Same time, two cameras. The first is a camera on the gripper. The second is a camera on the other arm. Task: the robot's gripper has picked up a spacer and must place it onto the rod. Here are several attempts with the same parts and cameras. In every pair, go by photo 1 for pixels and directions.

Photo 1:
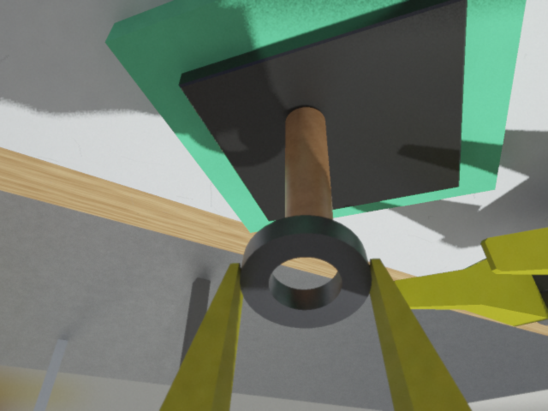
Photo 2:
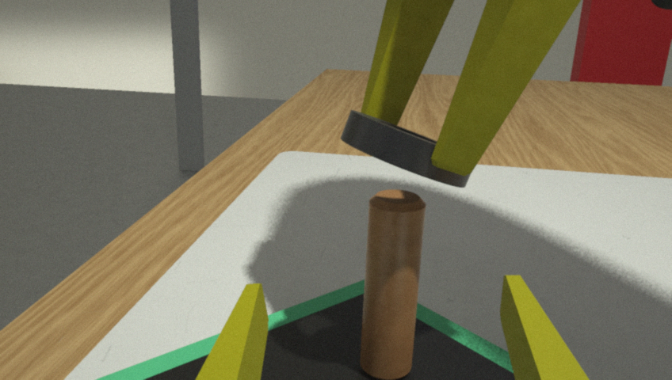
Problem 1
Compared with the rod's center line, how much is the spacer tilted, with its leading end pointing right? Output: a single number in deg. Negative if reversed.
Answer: -1
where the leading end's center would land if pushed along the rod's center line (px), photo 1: (303, 238)

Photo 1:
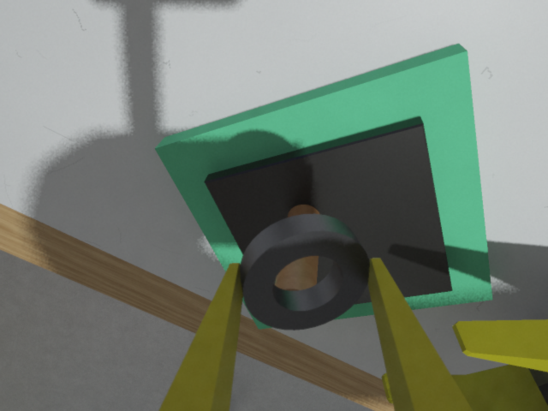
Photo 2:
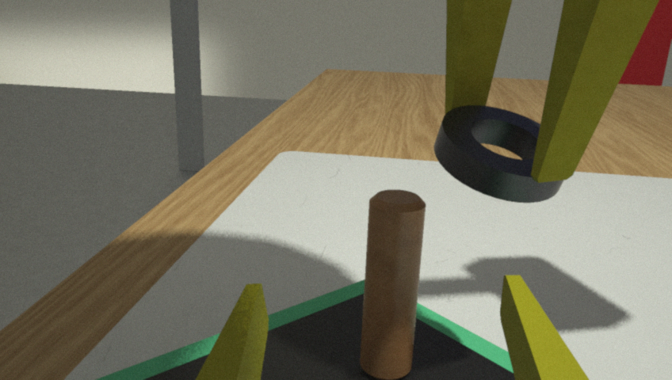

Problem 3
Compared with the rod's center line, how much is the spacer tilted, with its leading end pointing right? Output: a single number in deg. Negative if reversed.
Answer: -19
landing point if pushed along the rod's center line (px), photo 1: (302, 246)

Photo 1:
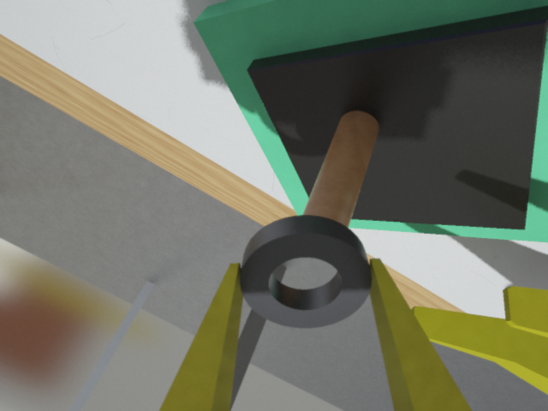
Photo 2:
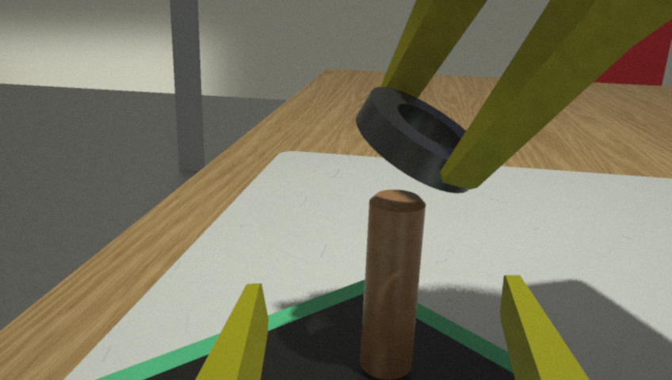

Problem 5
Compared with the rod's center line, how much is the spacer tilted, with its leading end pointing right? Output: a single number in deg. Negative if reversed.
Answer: -15
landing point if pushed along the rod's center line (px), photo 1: (316, 230)
